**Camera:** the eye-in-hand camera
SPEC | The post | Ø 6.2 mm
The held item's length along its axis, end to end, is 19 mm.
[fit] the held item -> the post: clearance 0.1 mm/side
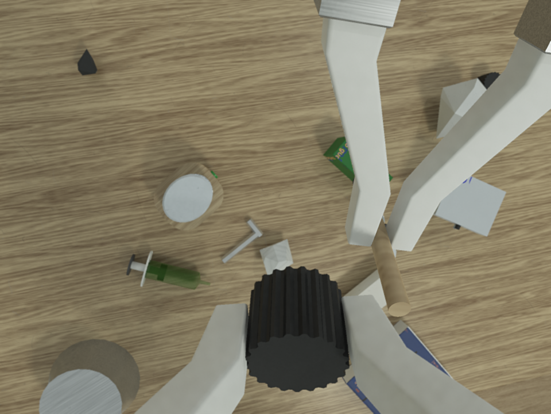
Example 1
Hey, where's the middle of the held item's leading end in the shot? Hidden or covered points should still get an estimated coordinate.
(295, 297)

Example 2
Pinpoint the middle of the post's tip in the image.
(399, 309)

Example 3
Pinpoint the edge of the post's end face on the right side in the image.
(411, 307)

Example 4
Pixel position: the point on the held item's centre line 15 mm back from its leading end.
(296, 350)

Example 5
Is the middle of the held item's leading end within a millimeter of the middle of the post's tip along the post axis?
No

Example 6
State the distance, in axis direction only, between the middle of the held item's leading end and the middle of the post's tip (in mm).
5.8 mm

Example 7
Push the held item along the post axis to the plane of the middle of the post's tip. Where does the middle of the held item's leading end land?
(295, 280)

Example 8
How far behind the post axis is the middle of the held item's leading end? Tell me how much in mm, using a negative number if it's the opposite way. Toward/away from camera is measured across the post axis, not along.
-17.8

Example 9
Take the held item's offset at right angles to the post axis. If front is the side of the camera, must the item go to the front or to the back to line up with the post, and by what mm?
To the back, 17.8 mm.

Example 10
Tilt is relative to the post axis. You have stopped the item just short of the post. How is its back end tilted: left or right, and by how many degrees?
Left, 2°

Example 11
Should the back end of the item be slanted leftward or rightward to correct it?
It should be slanted rightward.
